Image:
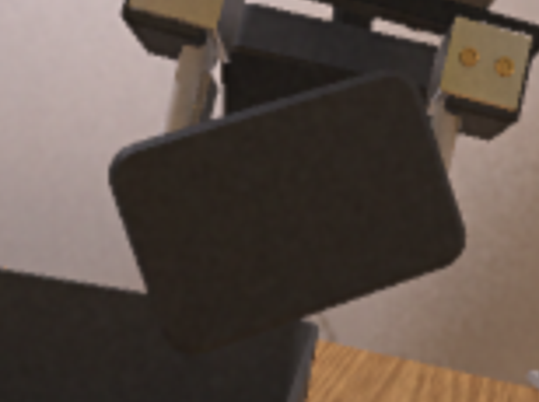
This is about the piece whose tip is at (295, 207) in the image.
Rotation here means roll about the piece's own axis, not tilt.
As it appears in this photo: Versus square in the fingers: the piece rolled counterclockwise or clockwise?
counterclockwise
